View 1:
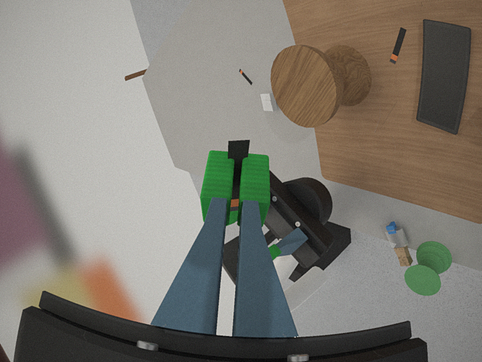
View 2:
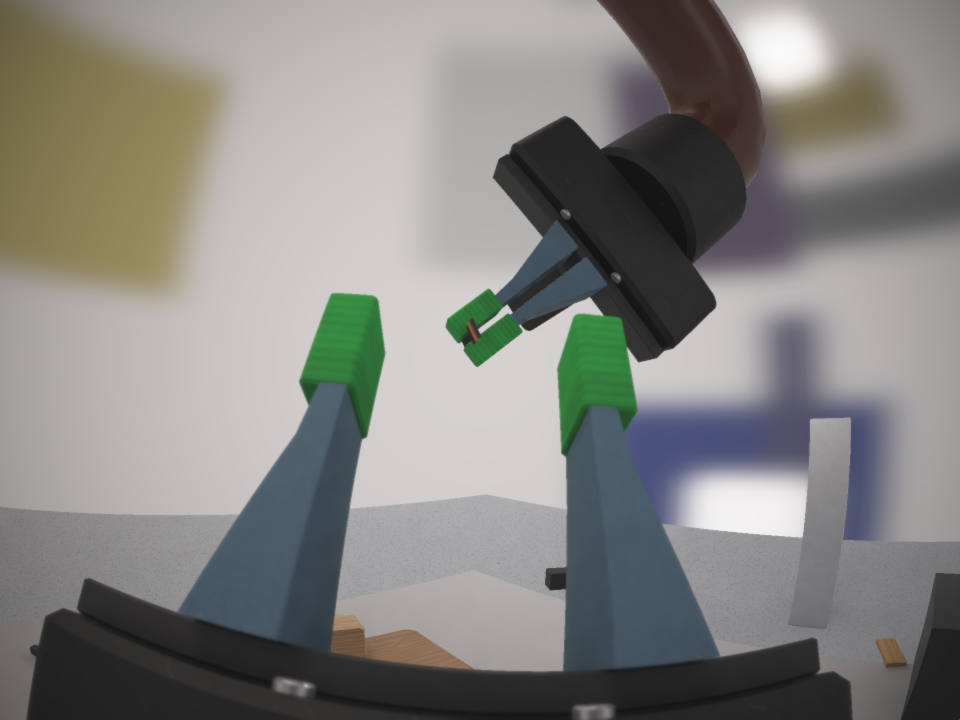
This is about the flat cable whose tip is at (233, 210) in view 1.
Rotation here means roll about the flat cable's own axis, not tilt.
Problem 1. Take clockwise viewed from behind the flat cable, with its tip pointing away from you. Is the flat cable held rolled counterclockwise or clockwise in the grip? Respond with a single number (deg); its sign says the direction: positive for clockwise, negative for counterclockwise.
-13
